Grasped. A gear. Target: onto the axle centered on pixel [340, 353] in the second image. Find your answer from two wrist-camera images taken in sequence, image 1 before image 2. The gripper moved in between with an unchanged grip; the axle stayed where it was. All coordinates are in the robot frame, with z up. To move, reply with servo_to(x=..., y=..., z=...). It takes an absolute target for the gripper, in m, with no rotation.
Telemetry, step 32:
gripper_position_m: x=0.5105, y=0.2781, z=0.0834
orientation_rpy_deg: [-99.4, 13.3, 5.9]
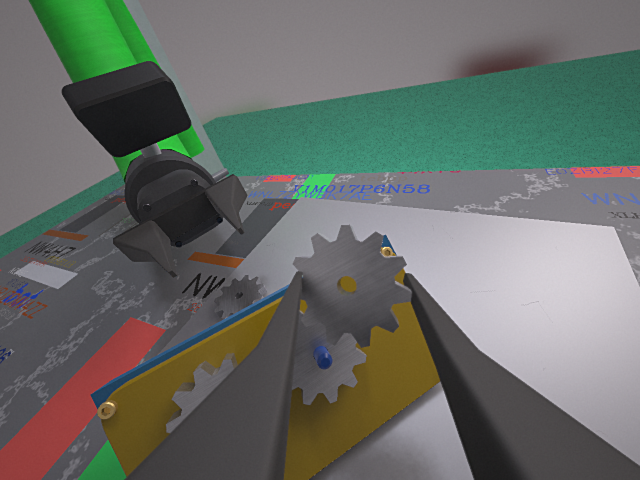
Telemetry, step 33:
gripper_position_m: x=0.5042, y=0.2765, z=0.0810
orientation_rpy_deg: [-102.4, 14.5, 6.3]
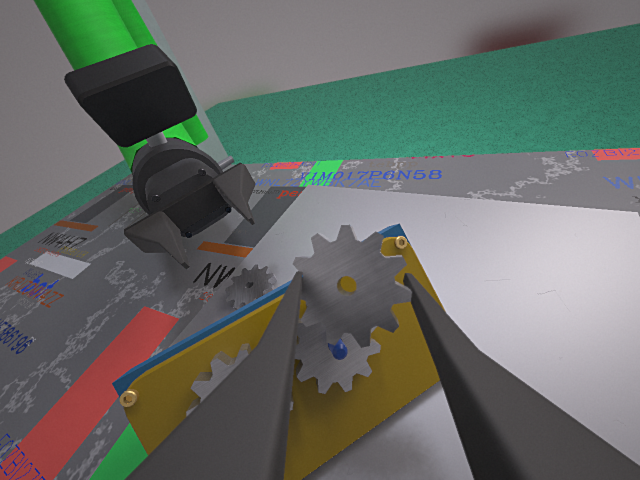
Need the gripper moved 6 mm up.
servo_to(x=0.5042, y=0.2765, z=0.0870)
